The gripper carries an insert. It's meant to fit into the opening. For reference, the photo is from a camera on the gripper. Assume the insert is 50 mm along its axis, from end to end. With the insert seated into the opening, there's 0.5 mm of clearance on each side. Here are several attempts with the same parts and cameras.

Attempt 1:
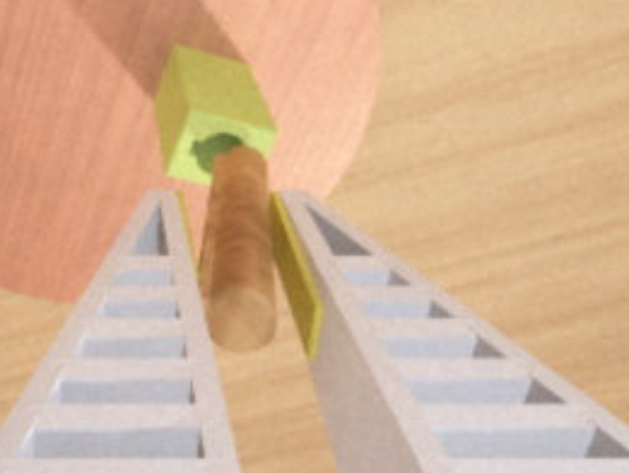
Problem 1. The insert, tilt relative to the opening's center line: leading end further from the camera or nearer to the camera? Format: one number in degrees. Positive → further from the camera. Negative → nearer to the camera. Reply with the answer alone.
15
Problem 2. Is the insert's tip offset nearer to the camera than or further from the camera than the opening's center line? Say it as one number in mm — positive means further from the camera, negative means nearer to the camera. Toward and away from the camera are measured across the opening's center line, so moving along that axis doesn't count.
2
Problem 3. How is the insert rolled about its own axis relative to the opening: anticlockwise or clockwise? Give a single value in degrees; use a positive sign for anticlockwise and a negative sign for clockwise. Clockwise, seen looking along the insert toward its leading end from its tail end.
0
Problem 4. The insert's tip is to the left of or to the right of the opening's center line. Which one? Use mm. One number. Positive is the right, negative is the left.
3
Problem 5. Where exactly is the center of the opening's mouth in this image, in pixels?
(221,155)

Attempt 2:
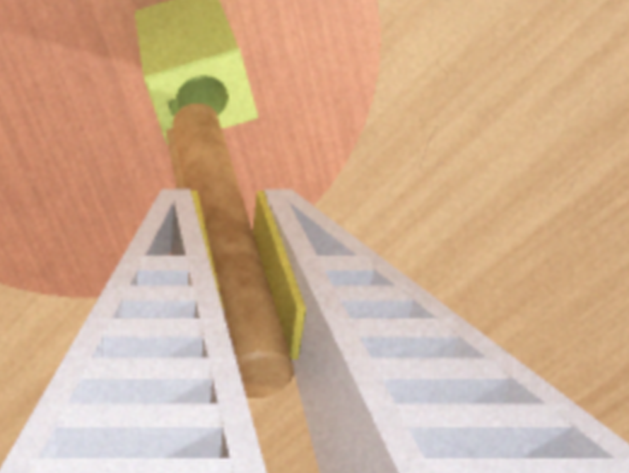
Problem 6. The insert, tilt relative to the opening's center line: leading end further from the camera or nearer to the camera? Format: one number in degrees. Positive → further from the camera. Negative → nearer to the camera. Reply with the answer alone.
-3
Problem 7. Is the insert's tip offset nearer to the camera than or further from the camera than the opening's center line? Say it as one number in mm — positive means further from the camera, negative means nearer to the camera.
3
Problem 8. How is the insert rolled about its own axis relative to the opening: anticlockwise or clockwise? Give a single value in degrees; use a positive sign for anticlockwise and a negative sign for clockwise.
8
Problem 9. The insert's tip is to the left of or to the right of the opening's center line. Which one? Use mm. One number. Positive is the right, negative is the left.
-2
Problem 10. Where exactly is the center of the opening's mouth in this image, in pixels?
(202,99)

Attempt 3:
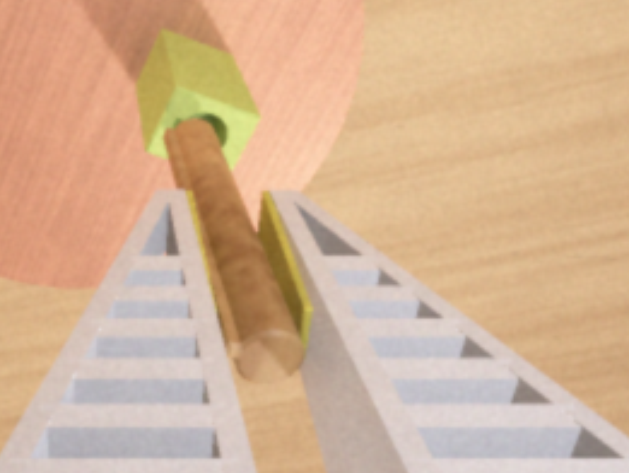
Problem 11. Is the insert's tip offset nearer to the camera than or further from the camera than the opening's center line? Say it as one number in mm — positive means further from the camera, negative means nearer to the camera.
-2
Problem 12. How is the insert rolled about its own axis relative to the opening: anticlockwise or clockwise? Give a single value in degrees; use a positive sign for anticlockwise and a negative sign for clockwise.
5
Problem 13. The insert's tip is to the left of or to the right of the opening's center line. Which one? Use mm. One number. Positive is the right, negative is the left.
-2
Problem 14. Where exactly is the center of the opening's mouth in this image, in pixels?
(202,135)

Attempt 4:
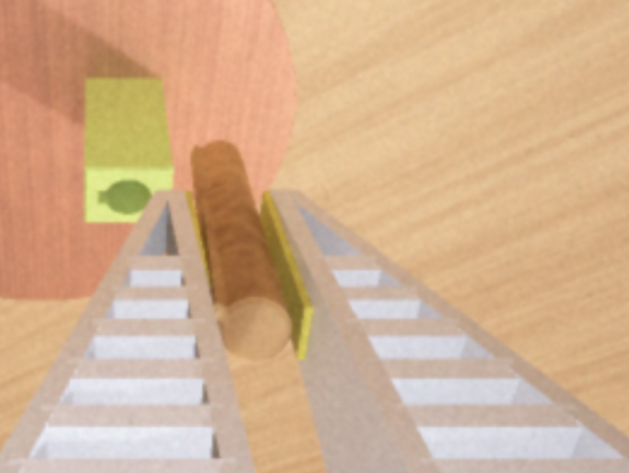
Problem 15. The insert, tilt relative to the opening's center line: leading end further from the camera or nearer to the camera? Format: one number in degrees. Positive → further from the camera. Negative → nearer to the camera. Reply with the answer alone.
20
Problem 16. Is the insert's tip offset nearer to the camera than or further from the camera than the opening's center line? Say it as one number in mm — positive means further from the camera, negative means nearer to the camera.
-10
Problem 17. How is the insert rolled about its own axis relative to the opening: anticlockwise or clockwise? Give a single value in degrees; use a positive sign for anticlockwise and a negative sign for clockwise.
-23
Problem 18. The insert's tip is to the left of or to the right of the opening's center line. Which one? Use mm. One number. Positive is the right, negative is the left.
16
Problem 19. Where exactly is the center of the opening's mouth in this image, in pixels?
(127,197)

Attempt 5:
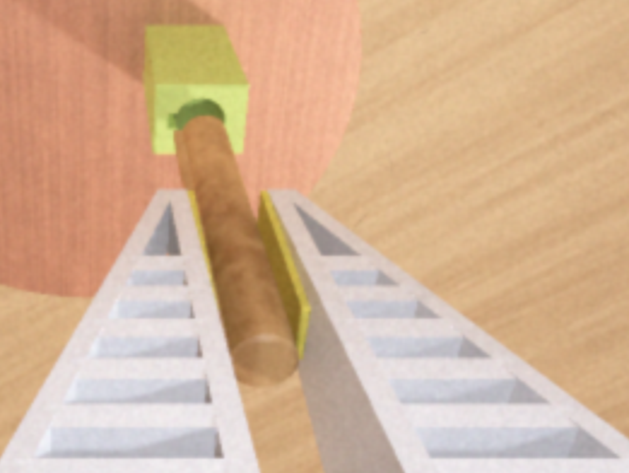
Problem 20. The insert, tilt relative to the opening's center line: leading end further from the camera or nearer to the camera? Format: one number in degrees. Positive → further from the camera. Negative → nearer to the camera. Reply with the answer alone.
0
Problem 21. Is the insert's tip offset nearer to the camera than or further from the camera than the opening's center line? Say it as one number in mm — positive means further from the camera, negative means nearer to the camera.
0
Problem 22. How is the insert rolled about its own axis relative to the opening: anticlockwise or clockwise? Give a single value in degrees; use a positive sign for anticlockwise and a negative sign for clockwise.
0
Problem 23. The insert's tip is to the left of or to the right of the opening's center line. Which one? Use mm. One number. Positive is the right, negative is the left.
0
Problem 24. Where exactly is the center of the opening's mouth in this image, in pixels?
(200,120)
